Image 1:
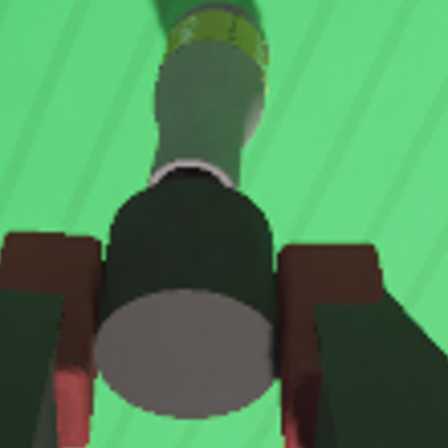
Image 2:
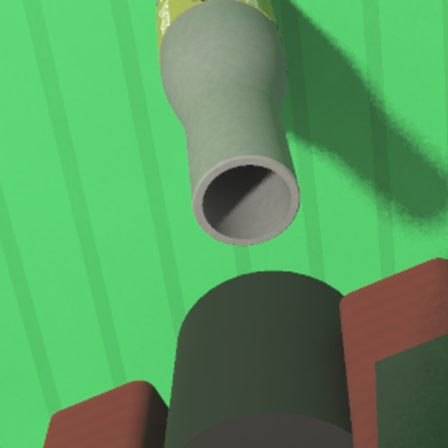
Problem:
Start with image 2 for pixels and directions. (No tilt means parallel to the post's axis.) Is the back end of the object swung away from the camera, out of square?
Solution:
No

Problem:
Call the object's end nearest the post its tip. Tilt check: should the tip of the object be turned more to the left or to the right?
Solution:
left

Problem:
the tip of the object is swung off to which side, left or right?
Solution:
right

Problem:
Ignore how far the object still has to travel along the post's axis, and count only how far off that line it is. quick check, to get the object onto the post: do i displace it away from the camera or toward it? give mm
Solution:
toward the camera, 4.0 mm
